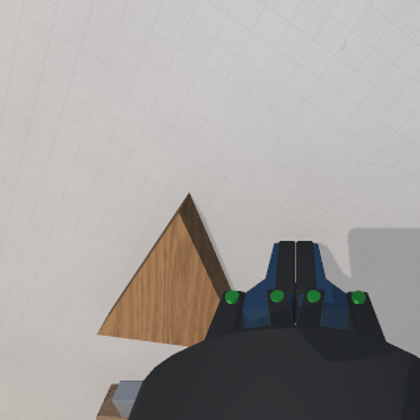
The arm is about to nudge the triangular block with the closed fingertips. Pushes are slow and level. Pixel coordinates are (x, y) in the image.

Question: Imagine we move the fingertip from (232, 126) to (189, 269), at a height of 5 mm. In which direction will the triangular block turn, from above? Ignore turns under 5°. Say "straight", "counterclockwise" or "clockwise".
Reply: counterclockwise
